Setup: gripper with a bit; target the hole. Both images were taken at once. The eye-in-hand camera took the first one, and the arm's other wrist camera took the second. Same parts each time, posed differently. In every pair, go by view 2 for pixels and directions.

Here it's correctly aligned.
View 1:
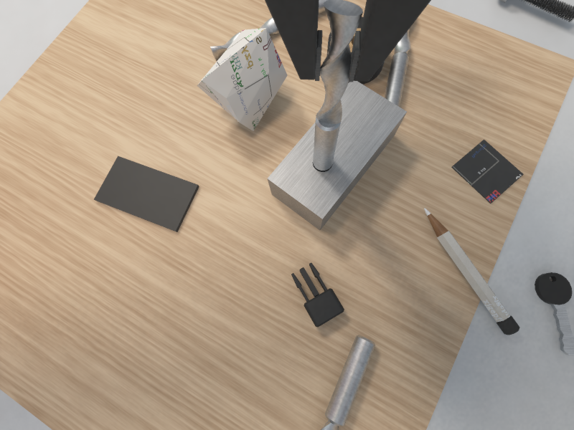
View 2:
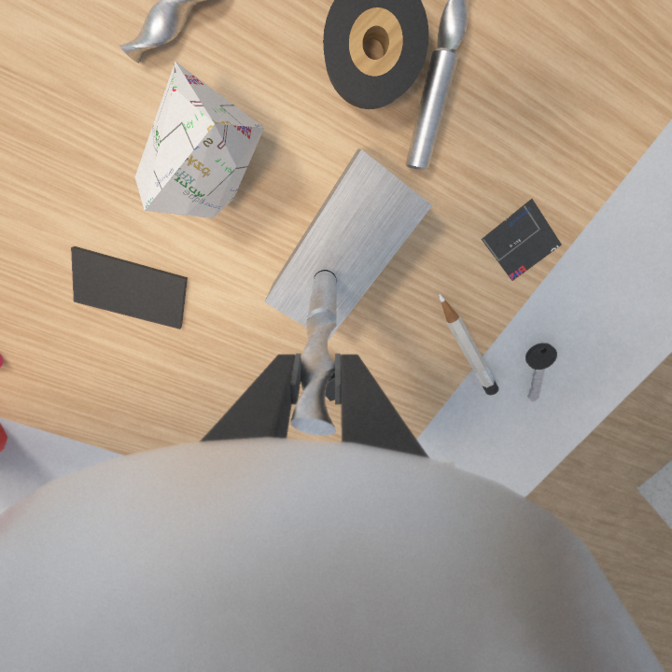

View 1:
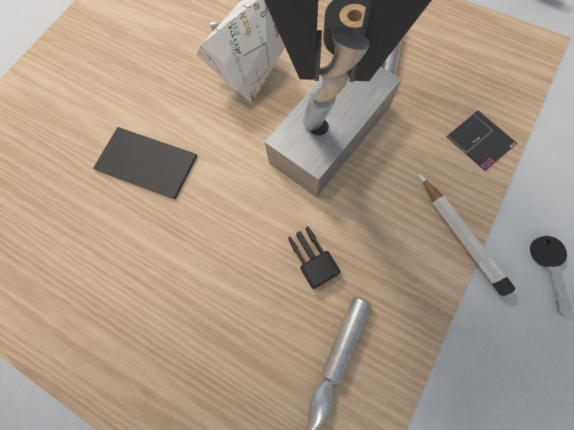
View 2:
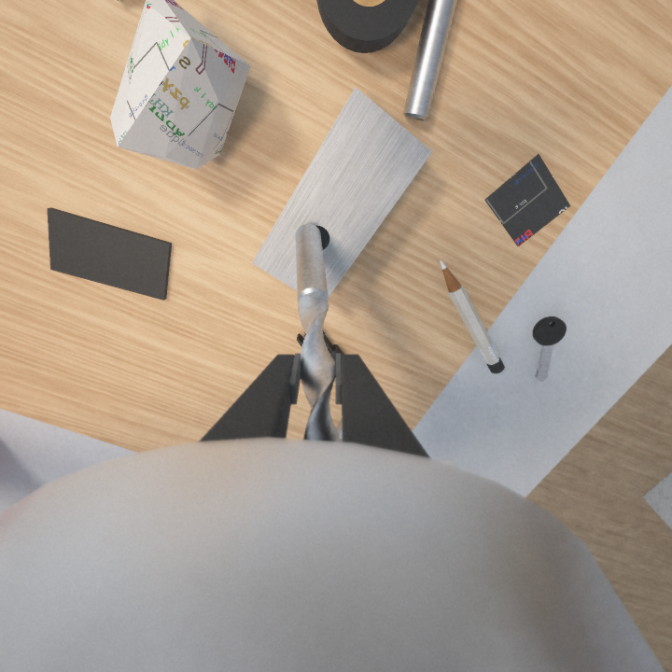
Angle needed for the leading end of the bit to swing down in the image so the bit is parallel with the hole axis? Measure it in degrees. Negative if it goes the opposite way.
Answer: 20
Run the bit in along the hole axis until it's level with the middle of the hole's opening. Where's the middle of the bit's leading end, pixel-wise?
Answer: (308, 233)
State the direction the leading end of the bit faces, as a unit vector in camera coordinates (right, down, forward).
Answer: [-0.09, -0.73, 0.68]

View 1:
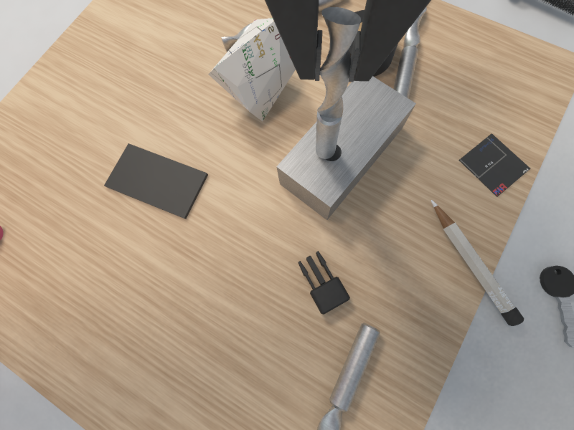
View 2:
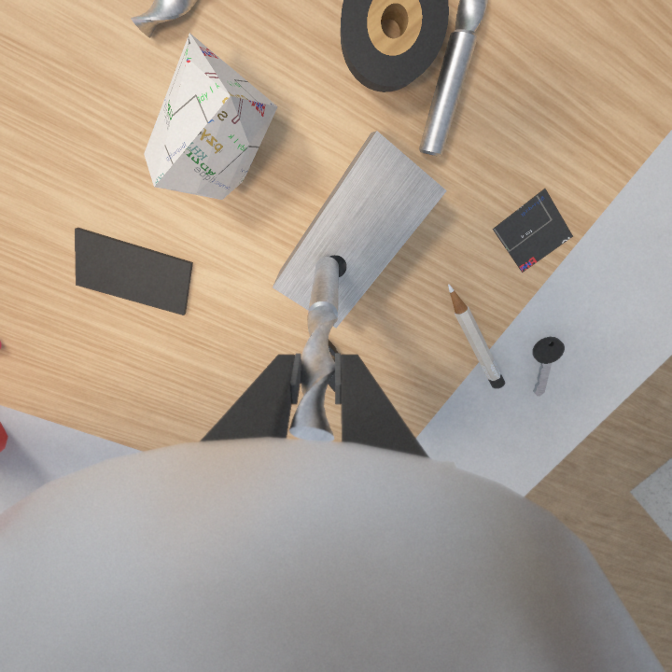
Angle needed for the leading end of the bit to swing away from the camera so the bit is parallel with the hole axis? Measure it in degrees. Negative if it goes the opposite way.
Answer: 6
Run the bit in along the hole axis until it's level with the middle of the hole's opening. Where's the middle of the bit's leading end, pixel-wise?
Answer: (327, 266)
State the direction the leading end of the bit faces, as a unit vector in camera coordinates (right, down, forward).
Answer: [0.02, -0.56, 0.83]
